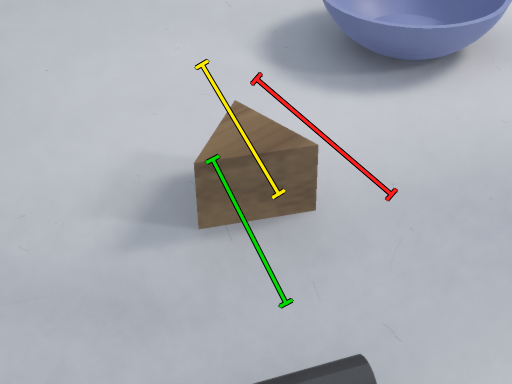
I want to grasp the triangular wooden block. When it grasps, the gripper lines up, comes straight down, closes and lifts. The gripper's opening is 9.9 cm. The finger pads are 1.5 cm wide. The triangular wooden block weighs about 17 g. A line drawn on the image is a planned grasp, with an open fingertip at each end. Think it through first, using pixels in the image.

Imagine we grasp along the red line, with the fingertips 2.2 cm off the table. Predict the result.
Open fingertips: [256, 78] and [391, 194]
Way in: clear.
Between the pads: nothing. They close 0.5 cm to the side of it.
Answer: The fingers miss it, and close on air.
